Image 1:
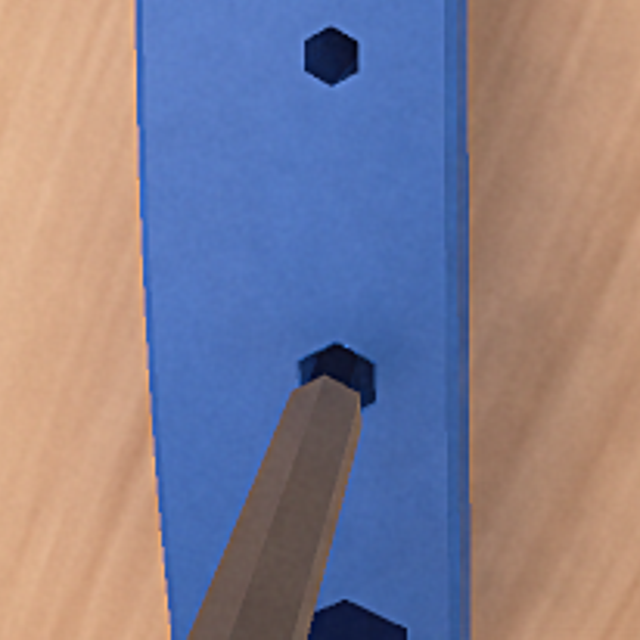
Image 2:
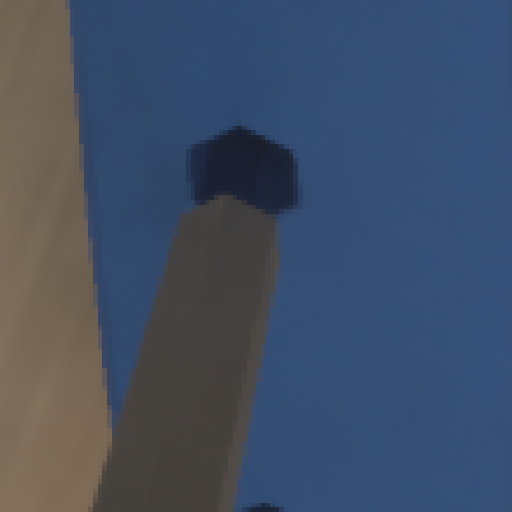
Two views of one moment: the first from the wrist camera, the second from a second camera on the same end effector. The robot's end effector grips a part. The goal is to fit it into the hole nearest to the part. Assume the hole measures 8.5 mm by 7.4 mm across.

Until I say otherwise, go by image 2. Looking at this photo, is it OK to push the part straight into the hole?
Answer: Yes. It's lined up and straight, so guide it straight in.
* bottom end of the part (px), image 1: [326, 410]
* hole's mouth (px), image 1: [337, 382]
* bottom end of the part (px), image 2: [229, 240]
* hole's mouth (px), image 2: [242, 179]
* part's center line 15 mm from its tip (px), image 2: [198, 368]
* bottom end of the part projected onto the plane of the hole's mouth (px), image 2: [243, 183]
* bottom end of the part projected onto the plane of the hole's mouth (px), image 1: [336, 379]
